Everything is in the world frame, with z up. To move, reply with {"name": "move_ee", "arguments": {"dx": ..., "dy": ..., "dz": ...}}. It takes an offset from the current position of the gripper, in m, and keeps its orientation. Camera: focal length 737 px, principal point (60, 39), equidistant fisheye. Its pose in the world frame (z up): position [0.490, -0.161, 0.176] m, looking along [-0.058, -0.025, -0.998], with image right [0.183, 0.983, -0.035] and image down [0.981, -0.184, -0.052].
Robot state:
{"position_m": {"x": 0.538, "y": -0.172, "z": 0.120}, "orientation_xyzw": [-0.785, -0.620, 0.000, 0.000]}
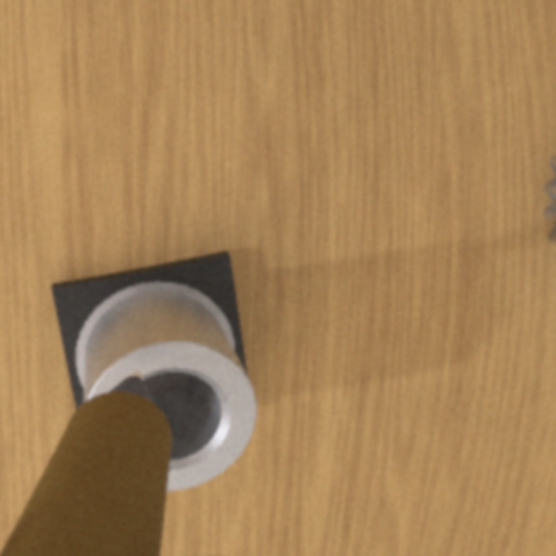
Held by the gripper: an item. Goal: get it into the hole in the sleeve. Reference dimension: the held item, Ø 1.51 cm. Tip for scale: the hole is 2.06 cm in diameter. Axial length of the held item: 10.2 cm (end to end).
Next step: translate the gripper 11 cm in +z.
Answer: {"name": "move_ee", "arguments": {"dx": 0.000, "dy": 0.000, "dz": 0.110}}

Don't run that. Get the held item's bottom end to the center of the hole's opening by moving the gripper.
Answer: {"name": "move_ee", "arguments": {"dx": 0.013, "dy": 0.005, "dz": -0.004}}
